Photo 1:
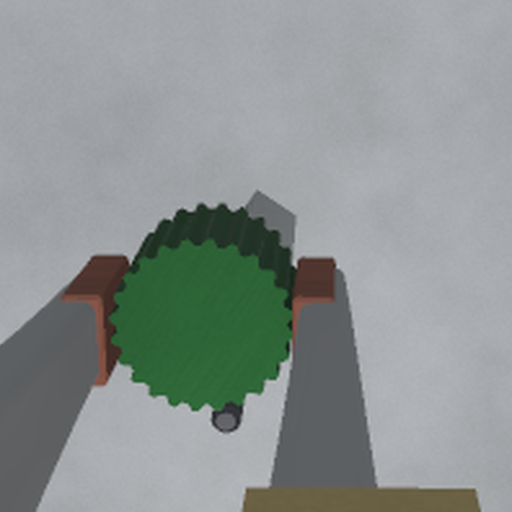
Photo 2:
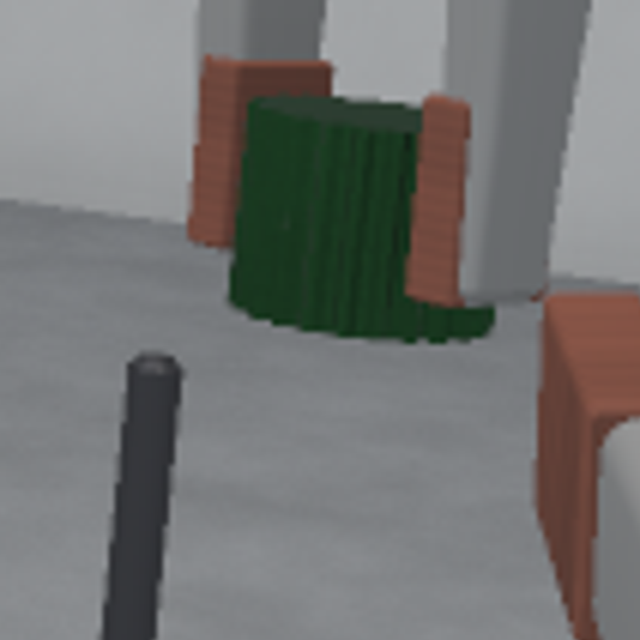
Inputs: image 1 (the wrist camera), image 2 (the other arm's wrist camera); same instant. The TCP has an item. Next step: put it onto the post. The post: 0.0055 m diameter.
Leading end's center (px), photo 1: (215, 281)
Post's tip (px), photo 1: (225, 421)
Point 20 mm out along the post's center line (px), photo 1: (215, 477)
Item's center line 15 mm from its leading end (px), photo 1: (206, 312)
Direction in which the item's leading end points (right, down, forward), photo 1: [-0.03, -0.27, 0.96]
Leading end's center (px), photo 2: (359, 315)
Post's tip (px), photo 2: (156, 357)
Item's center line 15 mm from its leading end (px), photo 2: (375, 175)
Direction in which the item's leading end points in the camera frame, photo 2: [-0.10, 0.98, 0.14]
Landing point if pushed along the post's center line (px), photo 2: (356, 341)
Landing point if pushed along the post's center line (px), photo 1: (217, 276)

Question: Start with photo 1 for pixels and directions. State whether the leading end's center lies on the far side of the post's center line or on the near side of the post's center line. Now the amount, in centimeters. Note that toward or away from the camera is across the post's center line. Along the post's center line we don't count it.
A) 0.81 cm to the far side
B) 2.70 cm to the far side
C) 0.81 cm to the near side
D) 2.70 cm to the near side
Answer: D

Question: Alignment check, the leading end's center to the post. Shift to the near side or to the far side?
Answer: Far side

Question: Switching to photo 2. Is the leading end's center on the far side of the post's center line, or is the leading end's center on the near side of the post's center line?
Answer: Far side

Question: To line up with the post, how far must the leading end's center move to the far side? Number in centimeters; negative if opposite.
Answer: -1.94
